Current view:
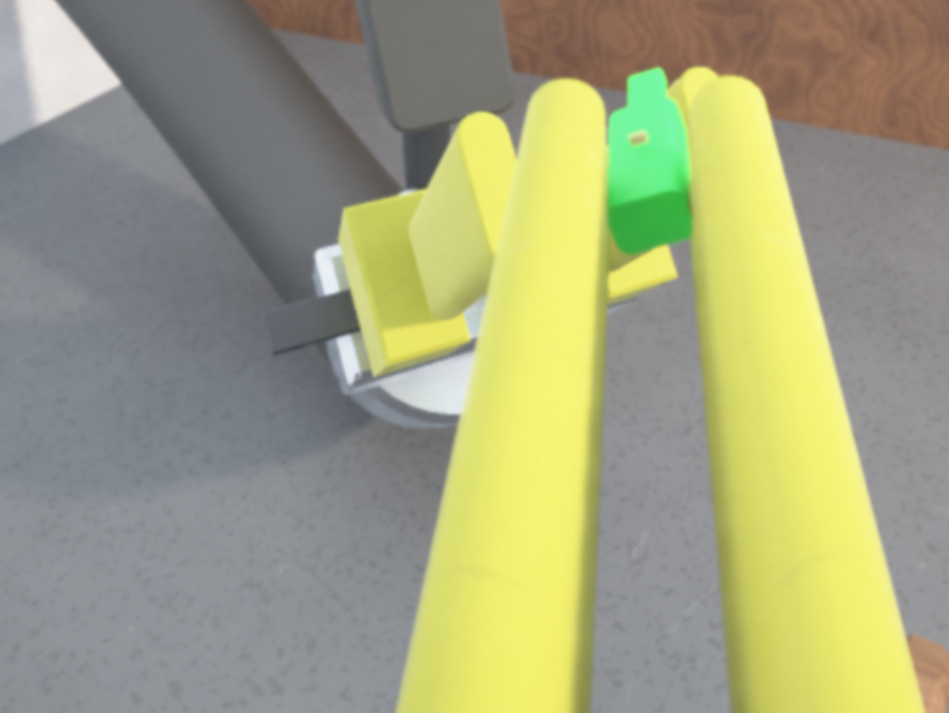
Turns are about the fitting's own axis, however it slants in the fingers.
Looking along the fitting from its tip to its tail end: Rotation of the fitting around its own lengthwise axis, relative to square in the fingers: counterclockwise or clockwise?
clockwise
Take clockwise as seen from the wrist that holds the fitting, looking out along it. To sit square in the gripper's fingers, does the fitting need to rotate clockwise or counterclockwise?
clockwise
